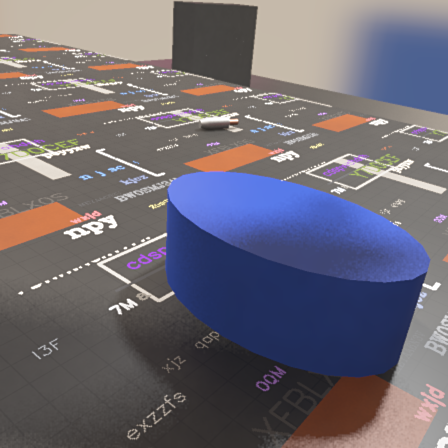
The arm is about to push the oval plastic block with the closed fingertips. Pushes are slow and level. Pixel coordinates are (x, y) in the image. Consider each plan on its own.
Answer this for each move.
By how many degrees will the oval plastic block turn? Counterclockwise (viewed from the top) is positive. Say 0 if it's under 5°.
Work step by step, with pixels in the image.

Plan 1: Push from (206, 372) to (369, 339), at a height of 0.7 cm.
Center of mass: (278, 258)
Looking along the push, its line passes 4.1 cm right of the center of mass.
Pushing on the right turns it counterclockwise.
Answer: 32

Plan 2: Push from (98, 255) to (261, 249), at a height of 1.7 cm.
Center of mass: (278, 258)
Looking along the push, its line passes 1.4 cm left of the center of mass.
Pushing on the left turns it clockwise.
Answer: -15

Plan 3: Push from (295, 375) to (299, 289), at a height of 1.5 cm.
Center of mass: (278, 258)
Looking along the push, its line passes 1.0 cm right of the center of mass.
Pushing on the right turns it counterclockwise.
Answer: 13
